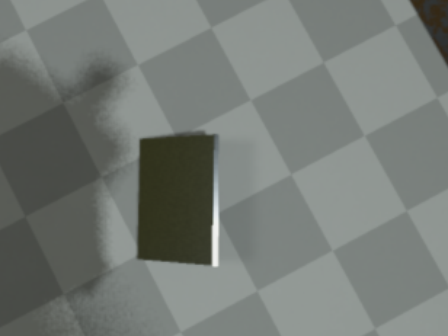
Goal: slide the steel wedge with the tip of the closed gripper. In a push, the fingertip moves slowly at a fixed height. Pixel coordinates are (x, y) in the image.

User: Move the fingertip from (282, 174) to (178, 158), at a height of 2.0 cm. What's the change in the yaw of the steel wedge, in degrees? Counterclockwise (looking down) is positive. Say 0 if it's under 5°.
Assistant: 41

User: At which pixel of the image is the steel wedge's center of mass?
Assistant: (185, 199)

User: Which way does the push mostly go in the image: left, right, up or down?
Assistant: left
